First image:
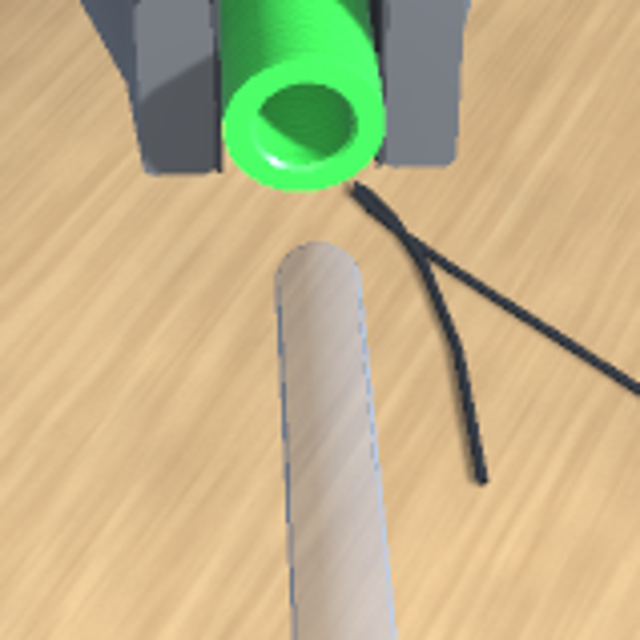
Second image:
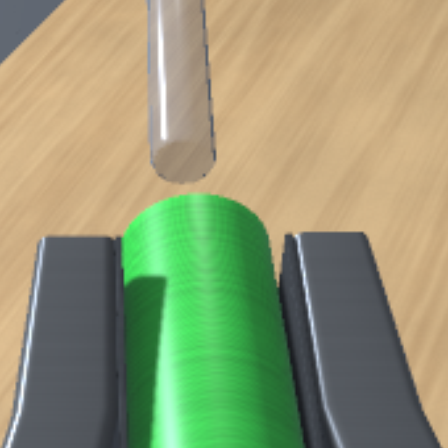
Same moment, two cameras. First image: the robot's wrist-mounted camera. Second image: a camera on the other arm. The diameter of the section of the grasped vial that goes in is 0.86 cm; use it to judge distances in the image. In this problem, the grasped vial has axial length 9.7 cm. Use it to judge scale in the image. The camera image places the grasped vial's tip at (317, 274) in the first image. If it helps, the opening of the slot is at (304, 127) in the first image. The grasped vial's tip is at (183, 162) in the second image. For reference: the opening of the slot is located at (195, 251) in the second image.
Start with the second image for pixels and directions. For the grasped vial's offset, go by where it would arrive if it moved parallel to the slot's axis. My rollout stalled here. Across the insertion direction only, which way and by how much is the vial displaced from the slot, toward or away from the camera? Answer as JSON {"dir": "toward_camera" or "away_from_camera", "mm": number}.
{"dir": "away_from_camera", "mm": 3.2}
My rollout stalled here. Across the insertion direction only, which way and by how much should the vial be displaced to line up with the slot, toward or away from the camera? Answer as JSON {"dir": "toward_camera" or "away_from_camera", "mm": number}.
{"dir": "toward_camera", "mm": 3.2}
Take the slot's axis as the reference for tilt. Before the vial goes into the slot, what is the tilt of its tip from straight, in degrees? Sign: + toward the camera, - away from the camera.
-5°
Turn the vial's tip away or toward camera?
toward
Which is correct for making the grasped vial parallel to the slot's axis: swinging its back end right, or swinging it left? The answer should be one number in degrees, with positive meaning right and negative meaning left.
-2
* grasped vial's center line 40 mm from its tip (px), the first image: (337, 549)
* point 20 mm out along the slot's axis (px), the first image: (317, 250)
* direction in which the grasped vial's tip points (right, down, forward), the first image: [-0.02, -0.67, 0.74]
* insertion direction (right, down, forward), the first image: [-0.05, -0.73, 0.68]
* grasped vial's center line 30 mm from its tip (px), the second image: (176, 19)
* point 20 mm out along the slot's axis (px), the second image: (184, 142)
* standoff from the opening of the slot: 19.9 mm
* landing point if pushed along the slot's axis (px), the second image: (193, 271)
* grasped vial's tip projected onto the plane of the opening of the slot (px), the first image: (304, 152)
